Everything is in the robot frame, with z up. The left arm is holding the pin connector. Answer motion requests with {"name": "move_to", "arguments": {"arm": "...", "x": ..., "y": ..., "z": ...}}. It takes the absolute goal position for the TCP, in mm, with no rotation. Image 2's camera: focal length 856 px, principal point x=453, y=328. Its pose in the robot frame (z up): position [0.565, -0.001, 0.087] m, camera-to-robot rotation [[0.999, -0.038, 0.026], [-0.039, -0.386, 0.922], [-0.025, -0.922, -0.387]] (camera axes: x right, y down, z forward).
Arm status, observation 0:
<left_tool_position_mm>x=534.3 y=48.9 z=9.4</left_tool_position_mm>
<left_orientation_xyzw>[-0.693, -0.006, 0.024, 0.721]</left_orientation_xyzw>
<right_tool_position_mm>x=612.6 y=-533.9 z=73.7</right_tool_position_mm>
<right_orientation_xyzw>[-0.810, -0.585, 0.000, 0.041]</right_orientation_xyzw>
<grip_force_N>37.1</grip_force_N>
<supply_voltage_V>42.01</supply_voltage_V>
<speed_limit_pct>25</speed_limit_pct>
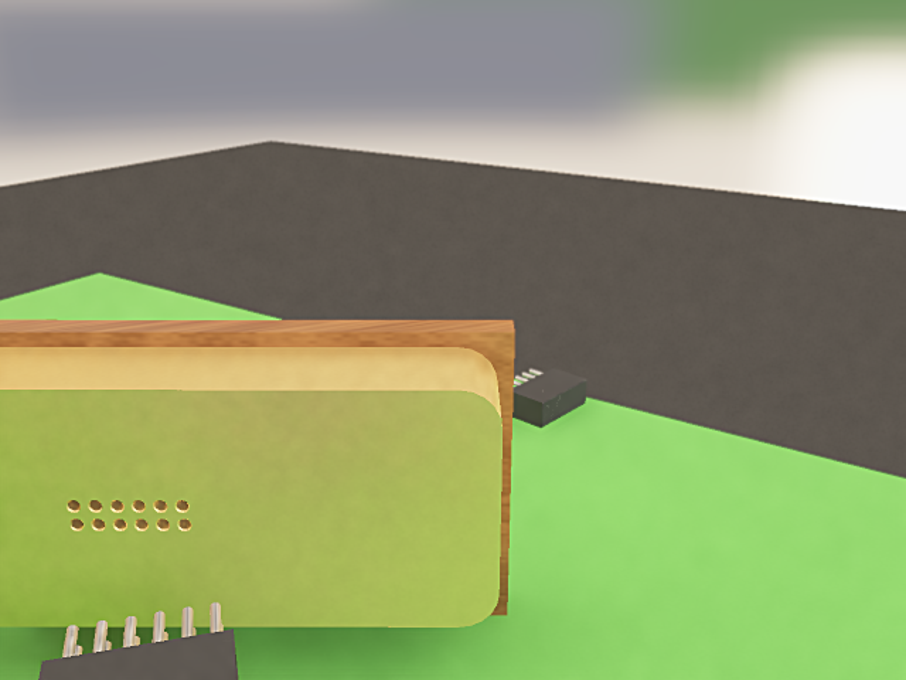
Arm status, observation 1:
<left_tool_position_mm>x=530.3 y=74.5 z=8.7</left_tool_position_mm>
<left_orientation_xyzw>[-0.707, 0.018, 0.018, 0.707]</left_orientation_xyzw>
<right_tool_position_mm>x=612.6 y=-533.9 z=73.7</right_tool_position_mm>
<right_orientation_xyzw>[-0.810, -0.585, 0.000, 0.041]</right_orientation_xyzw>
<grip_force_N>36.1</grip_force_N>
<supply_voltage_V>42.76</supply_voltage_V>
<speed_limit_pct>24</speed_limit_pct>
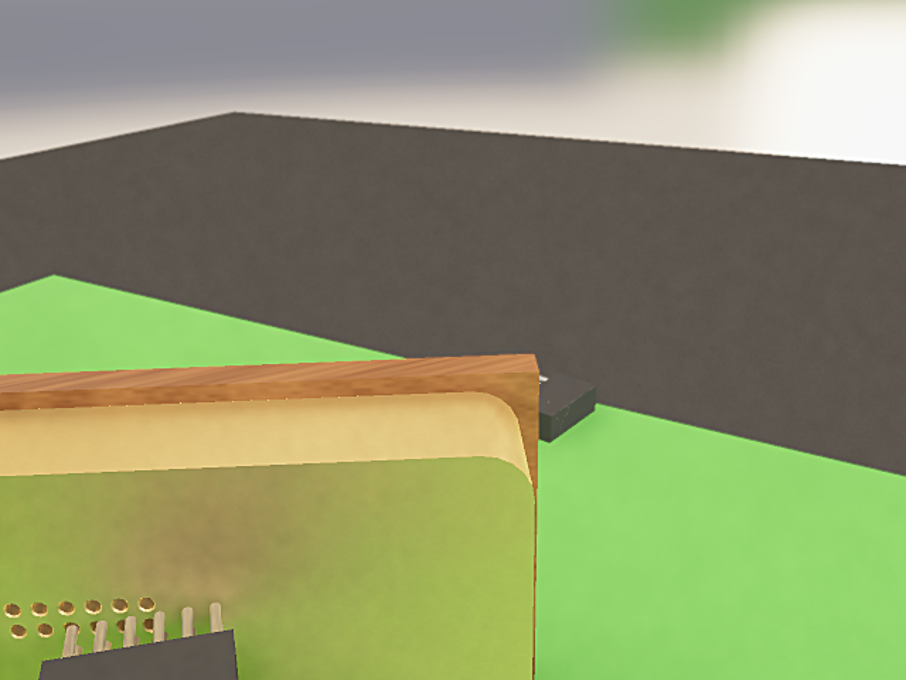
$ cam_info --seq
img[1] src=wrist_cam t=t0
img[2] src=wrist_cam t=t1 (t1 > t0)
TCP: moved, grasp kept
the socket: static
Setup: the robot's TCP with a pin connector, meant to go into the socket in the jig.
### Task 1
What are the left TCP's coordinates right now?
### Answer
x=530.3 y=74.5 z=8.7
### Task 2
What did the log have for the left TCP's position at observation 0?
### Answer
x=534.3 y=48.9 z=9.4
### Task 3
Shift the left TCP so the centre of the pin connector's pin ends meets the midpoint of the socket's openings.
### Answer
{"name": "move_to", "arguments": {"arm": "left", "x": 521.1, "y": 76.9, "z": 8.7}}
